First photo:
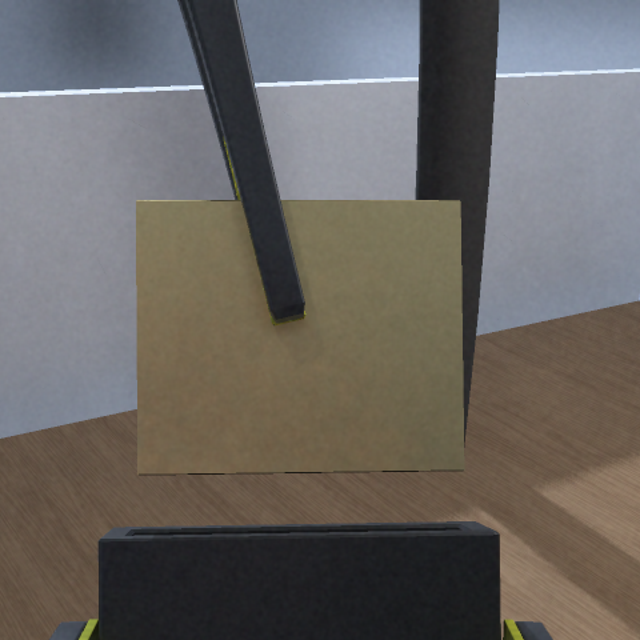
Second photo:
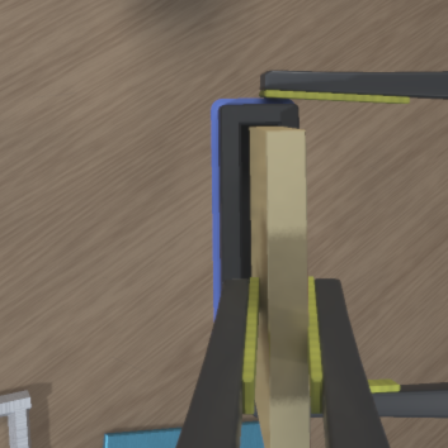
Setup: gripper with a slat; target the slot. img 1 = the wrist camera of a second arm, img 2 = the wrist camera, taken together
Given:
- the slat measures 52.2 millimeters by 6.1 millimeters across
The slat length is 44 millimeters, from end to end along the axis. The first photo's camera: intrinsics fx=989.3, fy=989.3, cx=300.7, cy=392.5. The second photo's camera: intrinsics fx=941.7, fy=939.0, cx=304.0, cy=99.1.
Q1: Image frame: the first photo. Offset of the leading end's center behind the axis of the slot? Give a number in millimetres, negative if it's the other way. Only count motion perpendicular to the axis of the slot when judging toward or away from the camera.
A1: 0
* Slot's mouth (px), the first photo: (298, 529)
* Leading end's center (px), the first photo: (301, 472)
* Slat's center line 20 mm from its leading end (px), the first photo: (300, 349)
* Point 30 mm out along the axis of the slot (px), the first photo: (296, 345)
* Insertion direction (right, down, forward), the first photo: [0.01, 1.00, -0.02]
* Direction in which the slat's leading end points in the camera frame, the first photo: [0.01, 1.00, -0.02]
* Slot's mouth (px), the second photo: (261, 254)
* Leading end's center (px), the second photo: (267, 258)
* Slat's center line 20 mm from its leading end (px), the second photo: (275, 276)
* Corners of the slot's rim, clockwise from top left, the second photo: (241, 124), (278, 124), (282, 384), (244, 386)
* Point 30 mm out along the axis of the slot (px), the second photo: (273, 280)
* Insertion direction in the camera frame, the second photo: [-0.11, 0.02, 0.99]
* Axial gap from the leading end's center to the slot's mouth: 9 mm
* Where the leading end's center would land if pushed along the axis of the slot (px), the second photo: (263, 252)
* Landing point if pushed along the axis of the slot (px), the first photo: (302, 529)

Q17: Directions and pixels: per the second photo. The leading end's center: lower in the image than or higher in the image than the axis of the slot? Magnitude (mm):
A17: 1 mm higher
